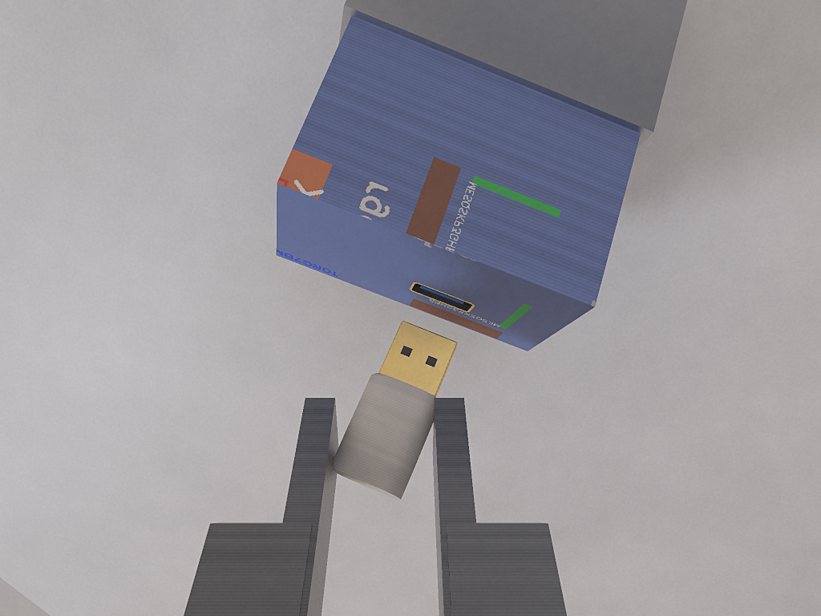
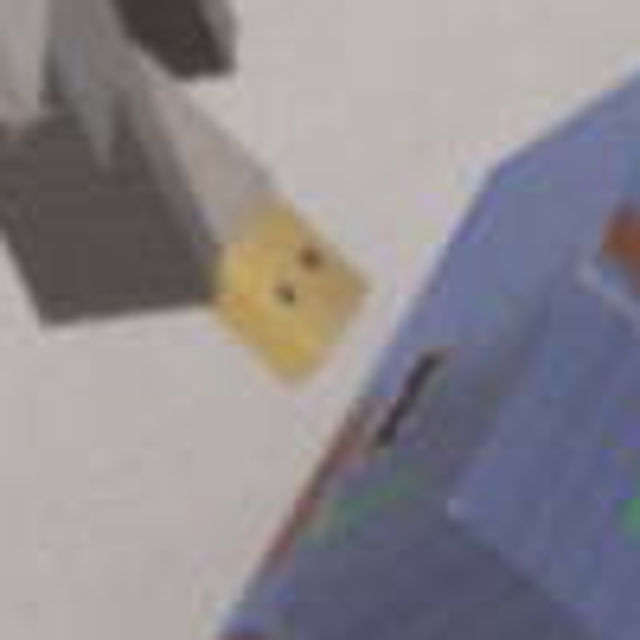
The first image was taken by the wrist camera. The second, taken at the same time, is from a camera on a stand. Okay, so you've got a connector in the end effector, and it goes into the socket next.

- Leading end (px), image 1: (429, 334)
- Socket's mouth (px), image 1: (441, 297)
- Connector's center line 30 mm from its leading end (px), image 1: (369, 474)
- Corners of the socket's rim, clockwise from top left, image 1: (415, 282), (473, 304), (467, 311), (411, 289)
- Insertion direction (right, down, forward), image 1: [0.32, -0.89, 0.32]
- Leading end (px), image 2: (331, 337)
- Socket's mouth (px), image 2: (406, 401)
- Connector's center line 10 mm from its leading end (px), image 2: (244, 254)
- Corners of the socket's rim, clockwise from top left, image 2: (419, 360), (452, 339), (392, 443), (359, 463)
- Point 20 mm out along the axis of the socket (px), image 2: (225, 247)
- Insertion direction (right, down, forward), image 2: [0.70, 0.62, 0.35]
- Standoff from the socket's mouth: 8.4 mm
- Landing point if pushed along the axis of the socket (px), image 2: (406, 401)
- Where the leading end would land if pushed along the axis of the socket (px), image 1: (442, 297)
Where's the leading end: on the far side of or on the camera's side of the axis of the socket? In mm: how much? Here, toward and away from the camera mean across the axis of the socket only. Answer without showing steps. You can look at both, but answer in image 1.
Camera's side, 0.1 mm
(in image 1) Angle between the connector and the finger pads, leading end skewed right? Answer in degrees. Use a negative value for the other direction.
23
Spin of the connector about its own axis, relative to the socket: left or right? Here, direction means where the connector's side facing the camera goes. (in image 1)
Left
